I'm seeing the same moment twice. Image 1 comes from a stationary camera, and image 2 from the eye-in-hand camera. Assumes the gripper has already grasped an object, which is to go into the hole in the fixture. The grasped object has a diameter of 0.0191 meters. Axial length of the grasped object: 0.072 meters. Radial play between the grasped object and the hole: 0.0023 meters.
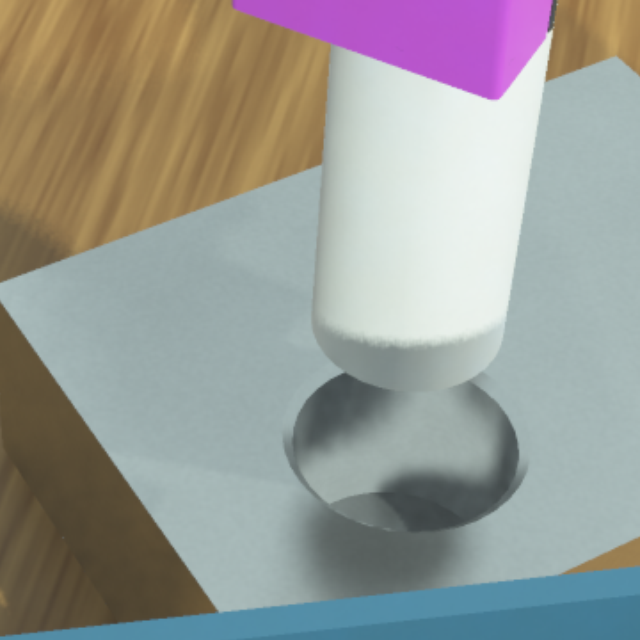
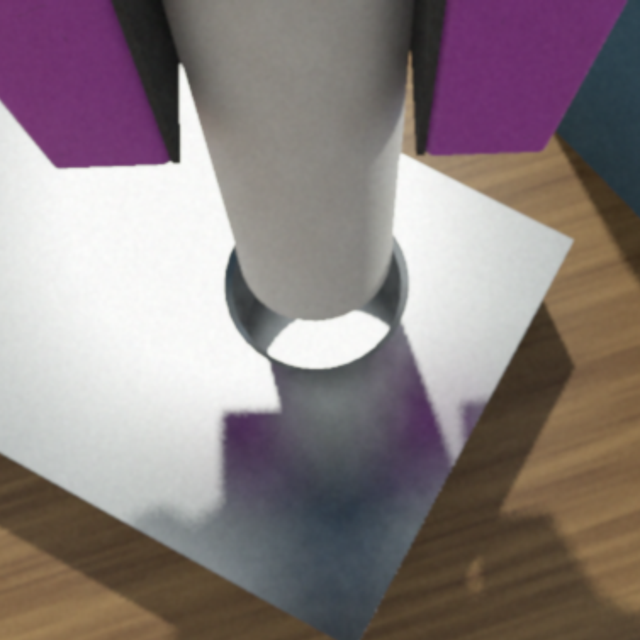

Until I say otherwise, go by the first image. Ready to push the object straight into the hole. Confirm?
Yes. It's lined up and straight, so push it straight in.
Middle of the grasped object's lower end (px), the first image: (406, 321)
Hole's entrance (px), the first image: (406, 436)
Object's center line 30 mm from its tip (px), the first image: (434, 85)
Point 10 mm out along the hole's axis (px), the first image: (414, 370)
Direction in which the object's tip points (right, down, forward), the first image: [-0.01, 0.72, 0.69]
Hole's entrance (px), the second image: (316, 282)
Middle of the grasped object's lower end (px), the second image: (315, 248)
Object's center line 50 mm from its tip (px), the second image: (293, 32)
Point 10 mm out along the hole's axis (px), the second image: (313, 258)
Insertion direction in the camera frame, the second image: [0.02, 0.21, 0.98]
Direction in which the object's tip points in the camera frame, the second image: [0.02, 0.22, 0.98]
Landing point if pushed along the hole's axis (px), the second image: (319, 290)
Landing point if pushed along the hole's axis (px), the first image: (394, 434)
